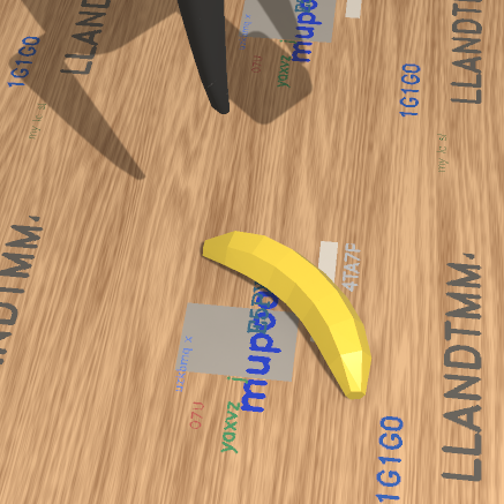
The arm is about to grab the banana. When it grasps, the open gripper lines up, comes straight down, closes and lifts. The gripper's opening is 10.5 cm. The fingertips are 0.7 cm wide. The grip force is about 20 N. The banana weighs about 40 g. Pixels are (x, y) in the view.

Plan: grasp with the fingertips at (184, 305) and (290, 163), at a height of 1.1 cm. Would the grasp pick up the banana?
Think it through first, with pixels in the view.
Way in: clear.
The fingers overlap it by 0.8 cm from their tips.
They meet a corner or a slope.
That's too steep for friction to hold.
Answer: No.
